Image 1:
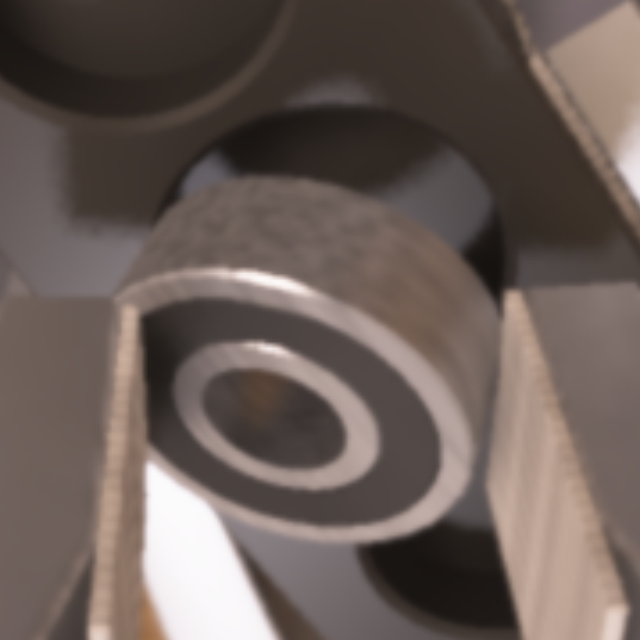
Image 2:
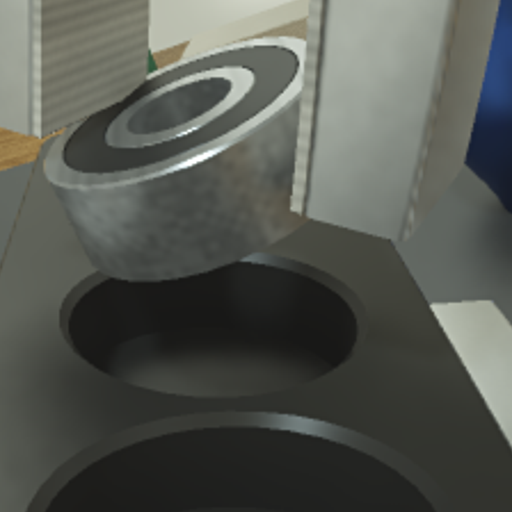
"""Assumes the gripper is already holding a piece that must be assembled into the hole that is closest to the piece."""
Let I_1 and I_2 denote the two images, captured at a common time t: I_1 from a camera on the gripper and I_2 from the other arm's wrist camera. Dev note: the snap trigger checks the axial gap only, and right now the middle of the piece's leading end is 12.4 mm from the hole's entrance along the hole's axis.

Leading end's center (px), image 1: [319, 323]
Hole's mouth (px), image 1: [332, 272]
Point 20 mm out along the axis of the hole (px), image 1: [333, 403]
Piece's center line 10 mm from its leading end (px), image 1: [275, 417]
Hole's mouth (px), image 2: [213, 312]
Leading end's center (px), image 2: [218, 193]
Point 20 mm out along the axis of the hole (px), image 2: [218, 129]
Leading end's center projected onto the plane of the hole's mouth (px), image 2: [215, 300]
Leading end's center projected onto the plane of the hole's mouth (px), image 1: [320, 247]
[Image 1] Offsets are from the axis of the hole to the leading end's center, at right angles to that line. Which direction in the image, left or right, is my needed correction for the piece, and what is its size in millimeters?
Right, 1 mm
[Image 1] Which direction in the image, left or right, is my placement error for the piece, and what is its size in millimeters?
Left, 1 mm
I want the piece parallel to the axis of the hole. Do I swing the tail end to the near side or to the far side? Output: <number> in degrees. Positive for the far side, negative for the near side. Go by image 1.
-15
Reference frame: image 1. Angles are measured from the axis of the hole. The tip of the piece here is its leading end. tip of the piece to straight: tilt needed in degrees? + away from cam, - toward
+15°
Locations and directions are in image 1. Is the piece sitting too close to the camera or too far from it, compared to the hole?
Too close
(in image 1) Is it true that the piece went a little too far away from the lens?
No
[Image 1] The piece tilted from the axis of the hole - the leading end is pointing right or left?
Right
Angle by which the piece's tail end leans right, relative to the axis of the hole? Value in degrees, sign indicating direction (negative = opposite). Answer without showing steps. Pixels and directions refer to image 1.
-18
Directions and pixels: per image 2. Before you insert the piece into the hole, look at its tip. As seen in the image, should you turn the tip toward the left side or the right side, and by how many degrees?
The left side, 23 degrees
